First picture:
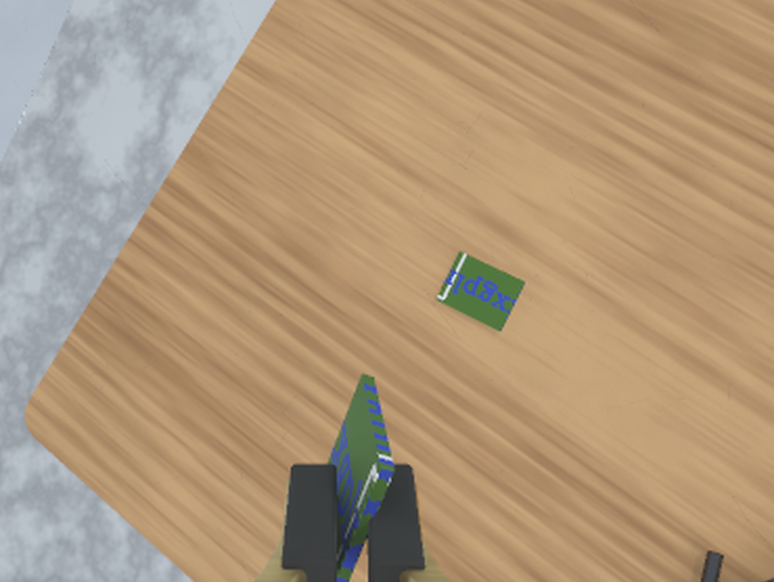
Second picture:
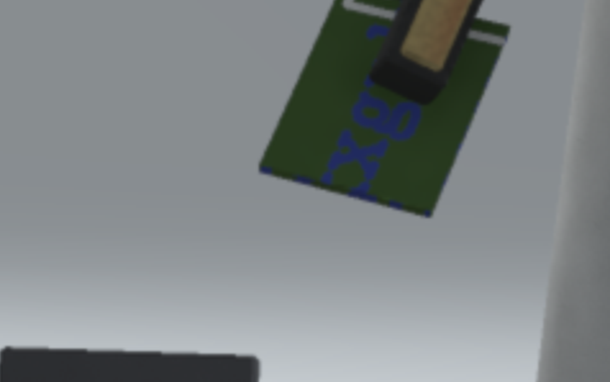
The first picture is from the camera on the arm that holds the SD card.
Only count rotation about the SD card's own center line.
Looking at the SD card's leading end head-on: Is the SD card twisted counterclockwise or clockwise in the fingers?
counterclockwise
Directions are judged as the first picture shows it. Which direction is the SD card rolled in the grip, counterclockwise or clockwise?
clockwise
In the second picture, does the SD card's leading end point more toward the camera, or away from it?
toward
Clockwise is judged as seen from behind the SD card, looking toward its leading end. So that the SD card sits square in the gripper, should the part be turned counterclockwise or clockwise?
counterclockwise
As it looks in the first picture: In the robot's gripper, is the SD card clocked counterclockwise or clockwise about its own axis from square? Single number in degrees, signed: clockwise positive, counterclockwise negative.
19.5
